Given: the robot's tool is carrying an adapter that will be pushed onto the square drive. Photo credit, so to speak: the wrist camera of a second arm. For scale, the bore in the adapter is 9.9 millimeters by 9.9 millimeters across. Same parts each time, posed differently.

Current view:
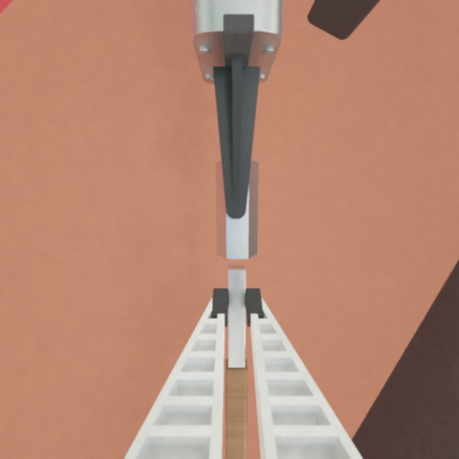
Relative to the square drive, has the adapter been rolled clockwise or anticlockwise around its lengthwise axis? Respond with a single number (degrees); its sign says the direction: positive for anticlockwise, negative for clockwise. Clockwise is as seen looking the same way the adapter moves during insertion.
0
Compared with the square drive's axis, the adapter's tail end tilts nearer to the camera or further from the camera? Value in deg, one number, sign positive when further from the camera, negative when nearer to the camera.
0
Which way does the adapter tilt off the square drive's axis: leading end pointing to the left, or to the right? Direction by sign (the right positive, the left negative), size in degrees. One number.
0
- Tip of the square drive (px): [236, 267]

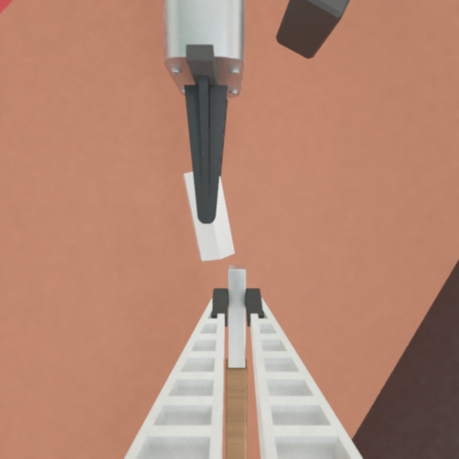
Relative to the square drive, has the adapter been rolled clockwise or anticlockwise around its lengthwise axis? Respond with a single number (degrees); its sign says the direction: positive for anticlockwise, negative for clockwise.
-17
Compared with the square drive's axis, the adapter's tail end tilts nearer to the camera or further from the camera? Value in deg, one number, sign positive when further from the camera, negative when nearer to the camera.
+1
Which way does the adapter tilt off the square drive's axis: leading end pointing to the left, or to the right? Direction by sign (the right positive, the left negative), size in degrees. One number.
+11
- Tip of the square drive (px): [236, 267]

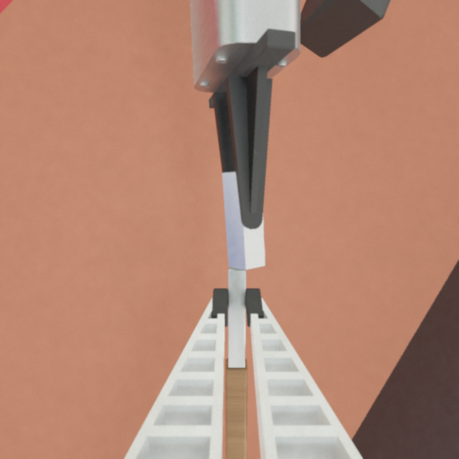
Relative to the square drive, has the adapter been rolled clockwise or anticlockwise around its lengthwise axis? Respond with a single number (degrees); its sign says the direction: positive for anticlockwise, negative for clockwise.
+23
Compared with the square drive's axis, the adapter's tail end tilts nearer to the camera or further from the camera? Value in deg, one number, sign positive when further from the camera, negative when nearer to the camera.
-3
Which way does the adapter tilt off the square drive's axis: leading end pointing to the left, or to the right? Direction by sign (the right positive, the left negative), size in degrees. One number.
+4
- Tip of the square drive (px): [236, 267]

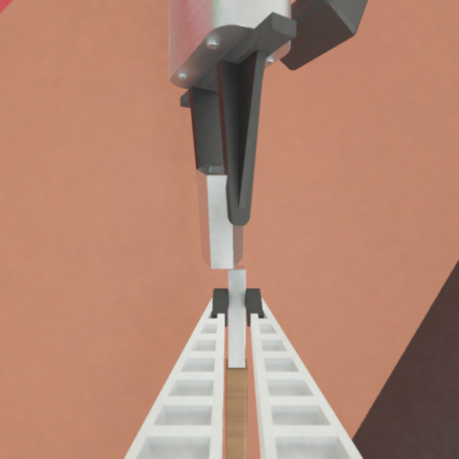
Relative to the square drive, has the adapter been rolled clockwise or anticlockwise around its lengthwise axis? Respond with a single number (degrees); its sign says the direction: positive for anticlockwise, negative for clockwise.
0
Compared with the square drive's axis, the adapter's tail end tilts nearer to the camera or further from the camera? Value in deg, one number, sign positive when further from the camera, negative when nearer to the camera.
-18
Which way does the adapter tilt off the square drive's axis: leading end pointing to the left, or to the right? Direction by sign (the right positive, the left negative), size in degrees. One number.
+1
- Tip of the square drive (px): [236, 267]

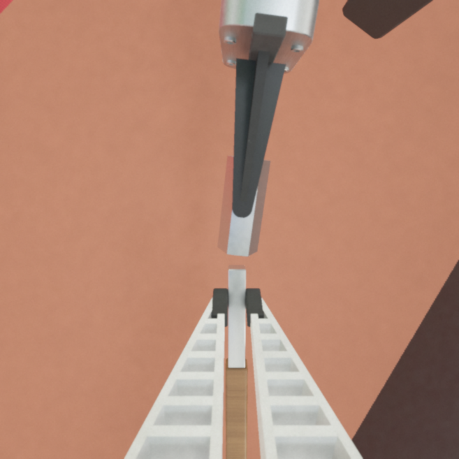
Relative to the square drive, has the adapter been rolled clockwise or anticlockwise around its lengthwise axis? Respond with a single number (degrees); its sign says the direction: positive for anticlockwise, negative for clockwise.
-1
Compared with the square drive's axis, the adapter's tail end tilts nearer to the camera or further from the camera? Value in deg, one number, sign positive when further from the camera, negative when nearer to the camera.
-6
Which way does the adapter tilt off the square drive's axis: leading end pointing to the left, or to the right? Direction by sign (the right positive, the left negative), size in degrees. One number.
-7
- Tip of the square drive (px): [236, 267]

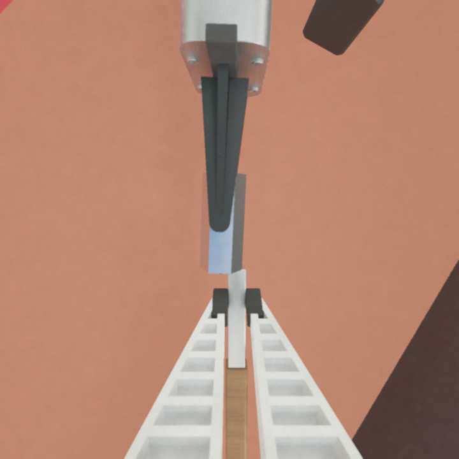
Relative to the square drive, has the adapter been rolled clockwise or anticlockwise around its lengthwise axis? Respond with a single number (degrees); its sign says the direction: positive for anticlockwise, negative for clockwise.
-2
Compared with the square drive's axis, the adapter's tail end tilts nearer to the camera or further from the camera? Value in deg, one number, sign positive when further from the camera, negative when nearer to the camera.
+2
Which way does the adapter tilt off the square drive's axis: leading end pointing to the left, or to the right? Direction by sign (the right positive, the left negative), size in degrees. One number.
-2
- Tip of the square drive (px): [236, 267]
